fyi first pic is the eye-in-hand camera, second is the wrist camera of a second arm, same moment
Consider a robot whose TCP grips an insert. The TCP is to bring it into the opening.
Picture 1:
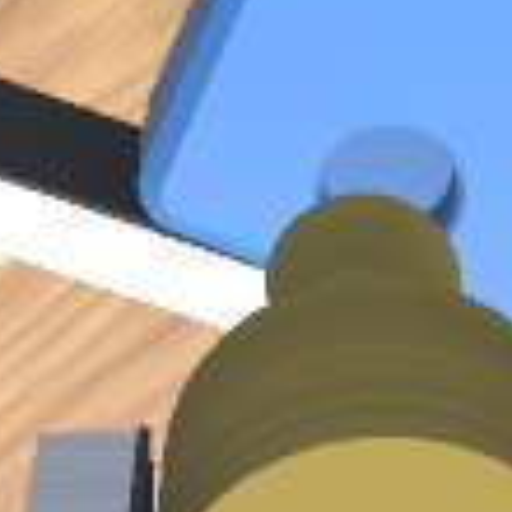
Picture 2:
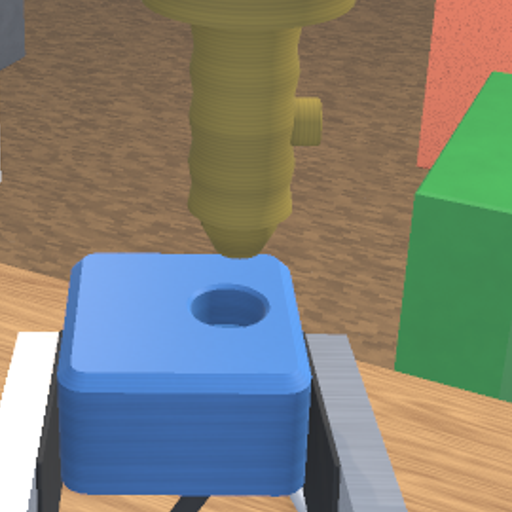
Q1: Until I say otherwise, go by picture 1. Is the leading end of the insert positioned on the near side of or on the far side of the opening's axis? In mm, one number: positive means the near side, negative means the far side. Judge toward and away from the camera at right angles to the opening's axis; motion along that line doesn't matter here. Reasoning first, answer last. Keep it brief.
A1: Picture 1: tip at [360, 248], opening at [389, 194]
Picture 2: tip at [238, 247], opening at [228, 305]
Let g be the gap along the axis, d the offset away from picture 1's camera, and s the offset to the right in picture 1
s ≈ -2.4 mm
In picture 1 it looks 3.5 mm out along the axis: 0.38 g + 0.93 d + 0.01 s = 3.5
In picture 2 it looks 7.4 mm out along the axis: 0.85 g + 0.29 d + 0.44 s = 7.4
Solving: g = 10.1 mm, d = -0.3 mm
So: 0.3
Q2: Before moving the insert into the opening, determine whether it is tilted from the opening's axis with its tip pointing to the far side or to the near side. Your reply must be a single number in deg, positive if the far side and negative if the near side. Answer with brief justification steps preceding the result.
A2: Tip at [360, 248]
30 mm back along its center line: [373, 444]
If it were straight, that would be at [378, 447]
The difference has a component of 2.9 px to the near side
At about 15.15 px/mm, that's 2.9 / 15.15 = 0.2 mm
Its back end leans asin(0.2 / 30) = 0° that way
So: 0
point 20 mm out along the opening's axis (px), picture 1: [403, 308]
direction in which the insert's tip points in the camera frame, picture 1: [0.02, -0.28, 0.96]
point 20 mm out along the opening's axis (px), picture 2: [232, 170]
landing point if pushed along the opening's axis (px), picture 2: [235, 314]
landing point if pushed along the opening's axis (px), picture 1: [356, 193]
